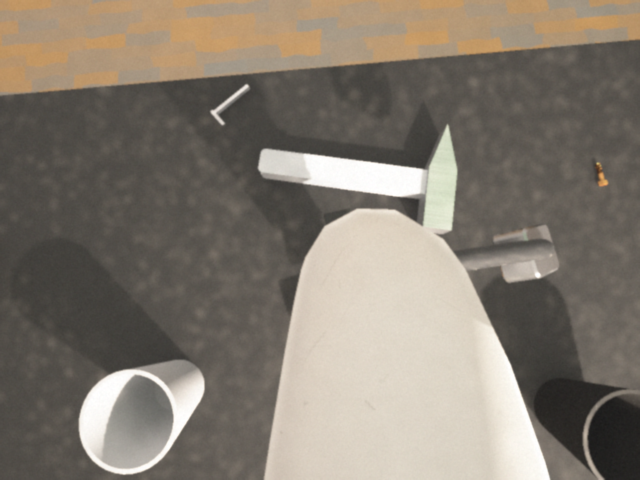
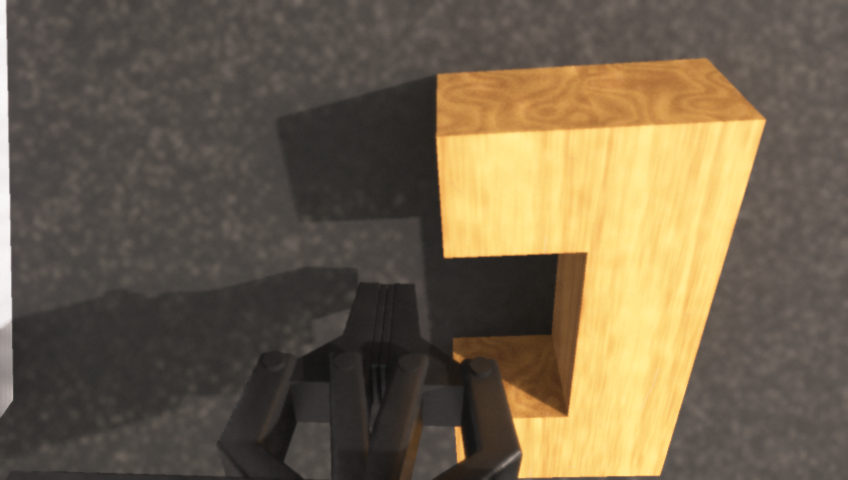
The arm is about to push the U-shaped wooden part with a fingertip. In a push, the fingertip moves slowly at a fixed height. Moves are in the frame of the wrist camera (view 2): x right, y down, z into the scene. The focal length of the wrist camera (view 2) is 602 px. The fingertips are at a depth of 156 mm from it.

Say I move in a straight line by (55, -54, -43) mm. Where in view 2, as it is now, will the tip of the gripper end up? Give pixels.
(666, 41)

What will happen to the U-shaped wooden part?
It slides, and turns clockwise by about 40° (seen from above).

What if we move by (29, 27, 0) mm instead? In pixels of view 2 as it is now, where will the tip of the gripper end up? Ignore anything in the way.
(501, 406)

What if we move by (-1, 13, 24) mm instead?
(389, 336)

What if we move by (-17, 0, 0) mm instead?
(322, 303)
